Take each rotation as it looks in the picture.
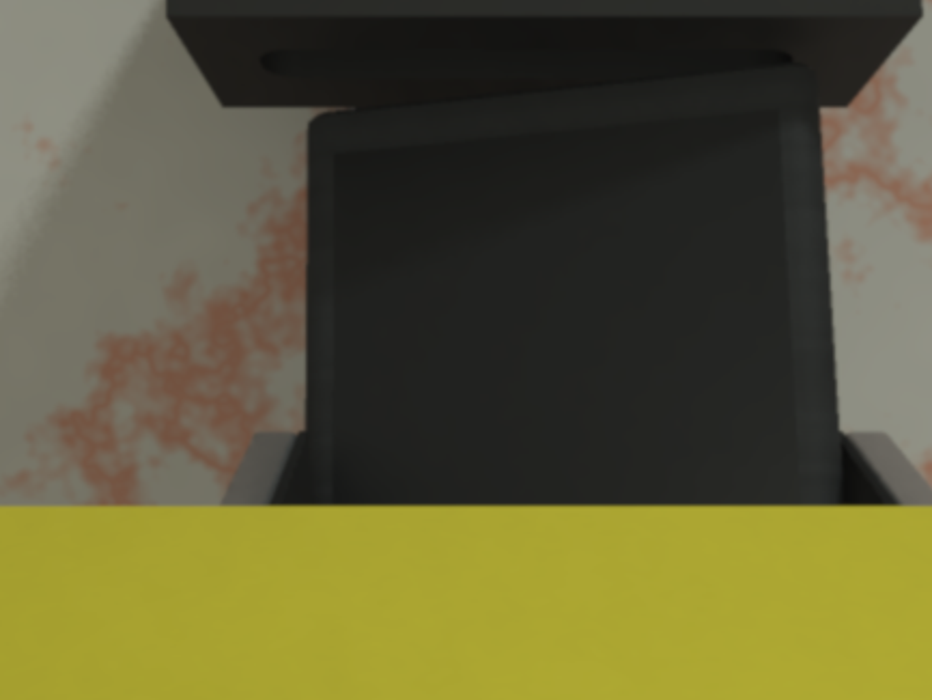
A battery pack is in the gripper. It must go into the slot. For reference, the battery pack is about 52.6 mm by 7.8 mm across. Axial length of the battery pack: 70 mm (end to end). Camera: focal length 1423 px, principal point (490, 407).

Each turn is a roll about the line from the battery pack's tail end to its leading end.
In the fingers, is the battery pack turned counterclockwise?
Yes
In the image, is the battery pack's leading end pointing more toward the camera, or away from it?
Away
